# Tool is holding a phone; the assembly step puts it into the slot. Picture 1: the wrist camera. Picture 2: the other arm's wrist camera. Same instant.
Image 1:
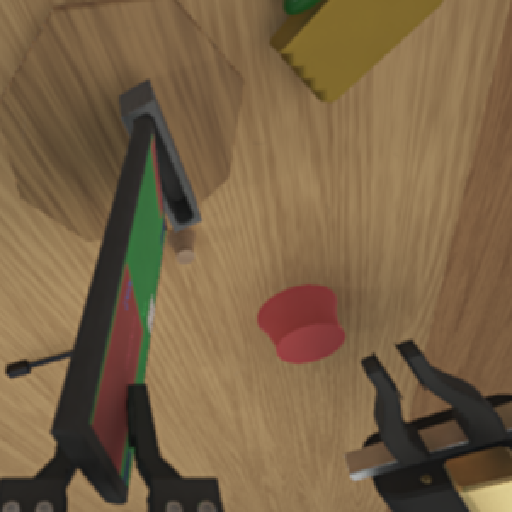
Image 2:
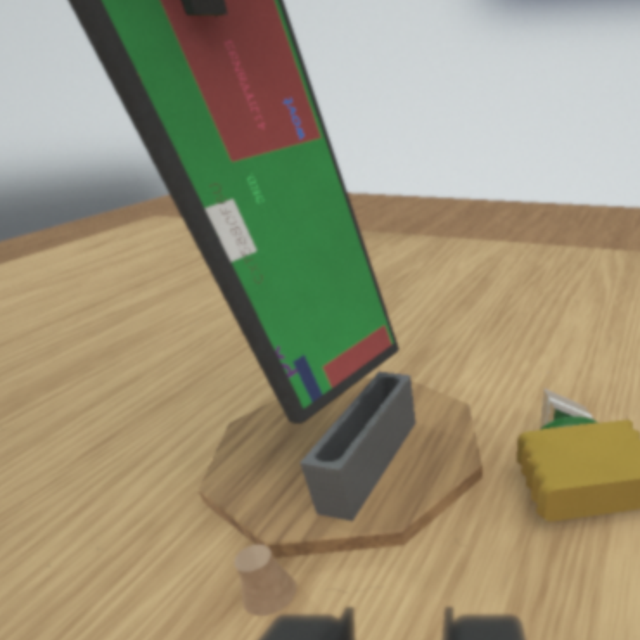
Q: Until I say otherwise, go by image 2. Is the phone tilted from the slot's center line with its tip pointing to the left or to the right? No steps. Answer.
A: Right

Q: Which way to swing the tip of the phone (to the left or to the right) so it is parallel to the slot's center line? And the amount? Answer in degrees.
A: Left, 10.4°

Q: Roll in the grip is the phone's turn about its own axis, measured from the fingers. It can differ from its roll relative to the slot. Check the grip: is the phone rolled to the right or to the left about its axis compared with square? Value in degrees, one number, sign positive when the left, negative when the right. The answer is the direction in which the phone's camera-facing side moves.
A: -13.5

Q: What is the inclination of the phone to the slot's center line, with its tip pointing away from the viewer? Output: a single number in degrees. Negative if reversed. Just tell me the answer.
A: -6.9

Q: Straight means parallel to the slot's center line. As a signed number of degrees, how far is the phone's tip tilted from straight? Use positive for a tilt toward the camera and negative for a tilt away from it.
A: +6.9°

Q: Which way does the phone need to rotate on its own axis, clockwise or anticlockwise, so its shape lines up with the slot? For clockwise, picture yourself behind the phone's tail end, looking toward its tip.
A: Anticlockwise

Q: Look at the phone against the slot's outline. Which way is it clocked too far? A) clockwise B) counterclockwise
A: A

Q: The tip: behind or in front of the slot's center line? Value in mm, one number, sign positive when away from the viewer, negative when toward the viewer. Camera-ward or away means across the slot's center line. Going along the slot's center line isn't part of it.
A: 8
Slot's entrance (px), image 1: [165, 175]
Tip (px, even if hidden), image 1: [152, 182]
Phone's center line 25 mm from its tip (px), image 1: [145, 216]
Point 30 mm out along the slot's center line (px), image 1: [173, 209]
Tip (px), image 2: [349, 383]
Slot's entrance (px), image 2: [361, 413]
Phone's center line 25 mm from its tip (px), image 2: [324, 324]
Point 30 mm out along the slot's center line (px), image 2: [347, 344]
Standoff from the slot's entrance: 10 mm
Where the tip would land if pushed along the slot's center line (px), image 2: [353, 404]
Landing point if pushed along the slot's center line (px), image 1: [150, 171]

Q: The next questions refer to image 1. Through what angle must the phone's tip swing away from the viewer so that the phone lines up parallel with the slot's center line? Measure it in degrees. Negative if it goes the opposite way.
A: 2.3
